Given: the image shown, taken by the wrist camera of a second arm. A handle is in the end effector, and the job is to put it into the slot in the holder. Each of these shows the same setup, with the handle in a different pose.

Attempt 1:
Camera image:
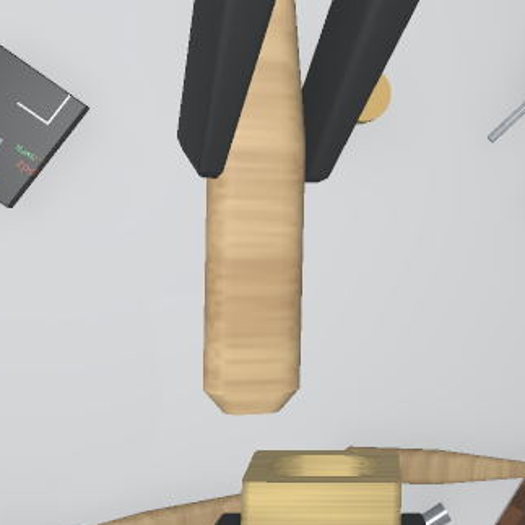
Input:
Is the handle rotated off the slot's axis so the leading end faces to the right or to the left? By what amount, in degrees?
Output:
0°
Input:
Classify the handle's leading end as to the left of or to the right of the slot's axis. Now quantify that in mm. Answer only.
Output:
13 mm left
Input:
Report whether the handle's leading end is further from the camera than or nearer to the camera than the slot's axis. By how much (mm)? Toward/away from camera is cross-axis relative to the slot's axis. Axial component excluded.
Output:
6 mm nearer
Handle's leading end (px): (251, 410)
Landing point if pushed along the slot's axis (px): (249, 476)
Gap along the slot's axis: 12 mm

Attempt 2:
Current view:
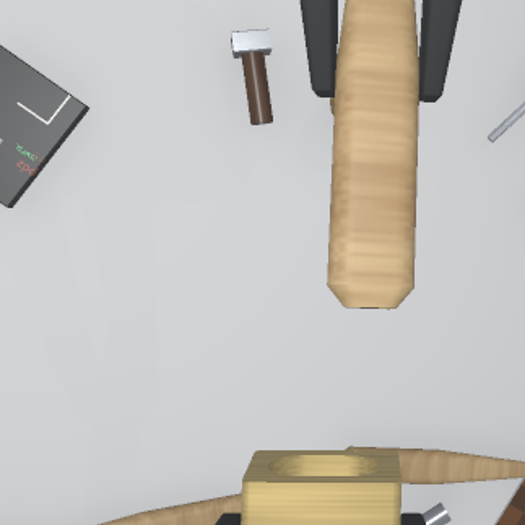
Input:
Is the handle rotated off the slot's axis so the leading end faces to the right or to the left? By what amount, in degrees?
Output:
1° left
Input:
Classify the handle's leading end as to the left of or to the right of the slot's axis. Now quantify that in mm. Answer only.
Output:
8 mm right
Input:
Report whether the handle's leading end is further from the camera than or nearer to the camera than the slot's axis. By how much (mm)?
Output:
5 mm further
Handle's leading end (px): (370, 308)
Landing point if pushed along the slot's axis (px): (366, 458)
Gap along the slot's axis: 29 mm

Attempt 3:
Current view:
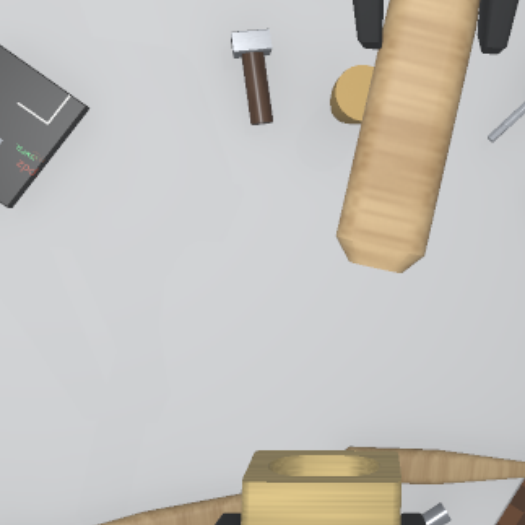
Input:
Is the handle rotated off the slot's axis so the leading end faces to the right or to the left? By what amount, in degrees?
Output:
11° left
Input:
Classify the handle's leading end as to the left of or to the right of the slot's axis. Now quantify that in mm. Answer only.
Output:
8 mm right
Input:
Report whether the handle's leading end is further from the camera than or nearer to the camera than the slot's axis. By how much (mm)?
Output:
1 mm nearer
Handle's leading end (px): (375, 267)
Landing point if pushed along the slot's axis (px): (370, 467)
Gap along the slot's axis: 37 mm

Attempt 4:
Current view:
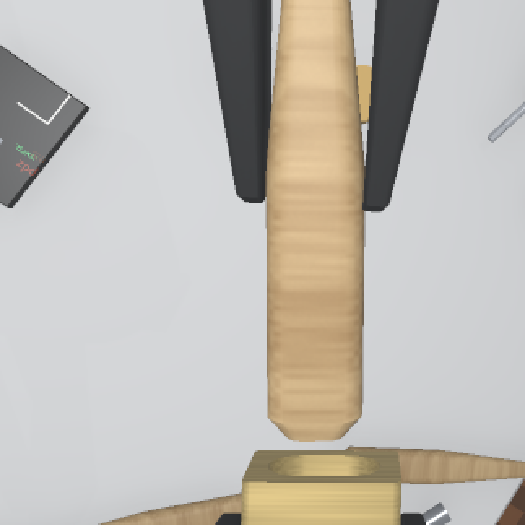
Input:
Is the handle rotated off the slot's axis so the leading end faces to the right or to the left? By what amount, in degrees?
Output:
1° right
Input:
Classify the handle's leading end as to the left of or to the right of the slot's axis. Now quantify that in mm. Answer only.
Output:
2 mm left
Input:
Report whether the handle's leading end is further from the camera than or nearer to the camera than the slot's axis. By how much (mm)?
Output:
7 mm nearer
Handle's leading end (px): (315, 435)
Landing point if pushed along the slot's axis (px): (314, 476)
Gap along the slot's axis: 7 mm

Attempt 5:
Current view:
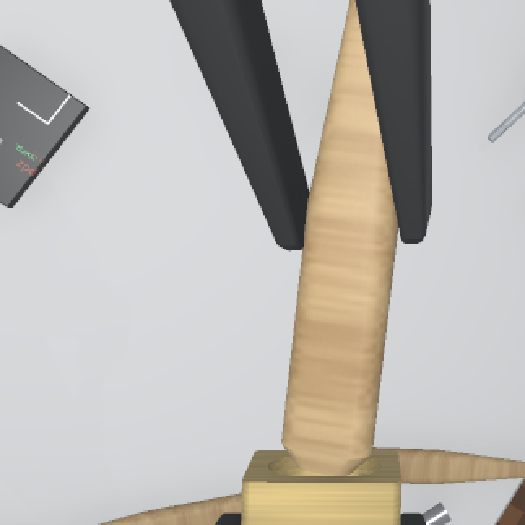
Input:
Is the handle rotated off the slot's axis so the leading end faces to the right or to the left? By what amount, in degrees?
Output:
5° left
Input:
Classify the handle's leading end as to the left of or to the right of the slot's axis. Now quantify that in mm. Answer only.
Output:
0 mm
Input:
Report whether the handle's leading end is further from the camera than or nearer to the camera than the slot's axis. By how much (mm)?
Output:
4 mm nearer
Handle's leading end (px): (324, 468)
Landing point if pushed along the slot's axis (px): (324, 472)
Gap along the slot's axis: 1 mm

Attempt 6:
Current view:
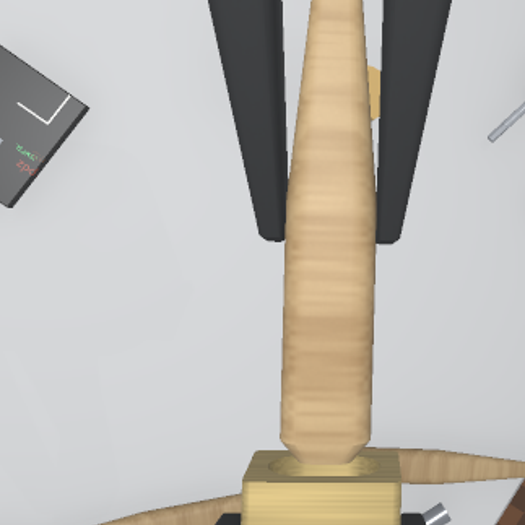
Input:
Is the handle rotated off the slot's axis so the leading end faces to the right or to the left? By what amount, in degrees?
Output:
0°
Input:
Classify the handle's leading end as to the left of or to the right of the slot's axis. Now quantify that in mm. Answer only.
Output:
0 mm
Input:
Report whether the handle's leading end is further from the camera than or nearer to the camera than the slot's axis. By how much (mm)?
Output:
0 mm
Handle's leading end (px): (324, 460)
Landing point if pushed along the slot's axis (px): (324, 465)
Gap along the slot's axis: 1 mm

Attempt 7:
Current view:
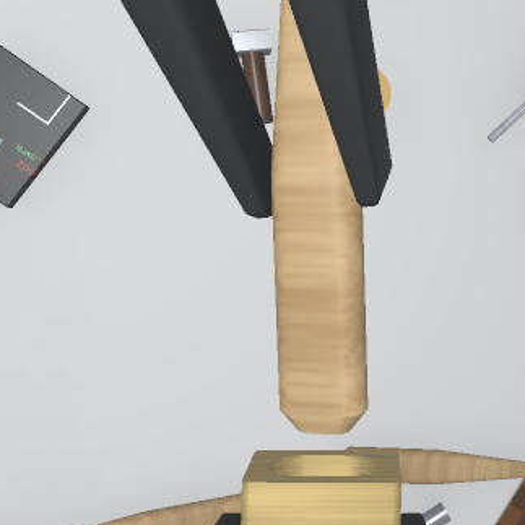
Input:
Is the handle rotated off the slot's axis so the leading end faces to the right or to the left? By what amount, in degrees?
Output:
3° right
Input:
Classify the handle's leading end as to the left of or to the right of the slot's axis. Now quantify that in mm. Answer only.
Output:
0 mm
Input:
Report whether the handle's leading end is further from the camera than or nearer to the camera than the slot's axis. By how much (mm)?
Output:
0 mm
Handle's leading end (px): (324, 429)
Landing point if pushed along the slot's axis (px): (323, 464)
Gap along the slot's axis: 7 mm

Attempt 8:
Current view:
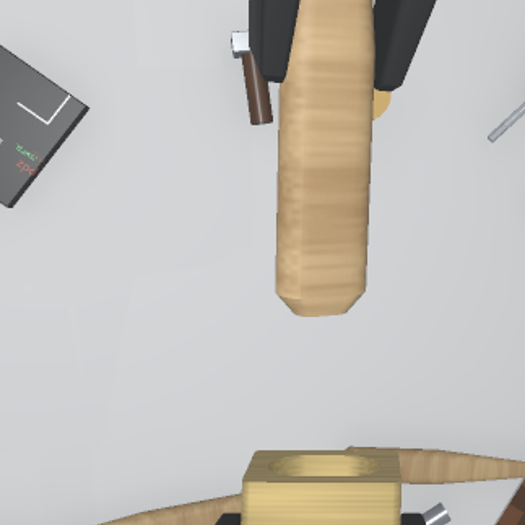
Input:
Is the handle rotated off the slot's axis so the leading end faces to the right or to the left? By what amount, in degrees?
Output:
0°
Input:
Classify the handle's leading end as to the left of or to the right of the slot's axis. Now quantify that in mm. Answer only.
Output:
2 mm left
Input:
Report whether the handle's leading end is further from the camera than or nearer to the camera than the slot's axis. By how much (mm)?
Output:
1 mm nearer
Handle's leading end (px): (320, 311)
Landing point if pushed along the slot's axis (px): (316, 467)
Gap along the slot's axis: 29 mm
